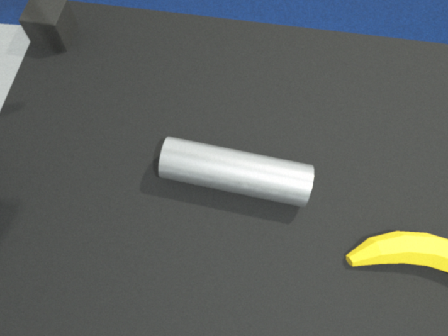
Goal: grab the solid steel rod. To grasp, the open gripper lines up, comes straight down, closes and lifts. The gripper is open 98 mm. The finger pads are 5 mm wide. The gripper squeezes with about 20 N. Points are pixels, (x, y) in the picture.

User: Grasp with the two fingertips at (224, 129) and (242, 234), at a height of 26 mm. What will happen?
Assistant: It slips out of the fingers as they lift.
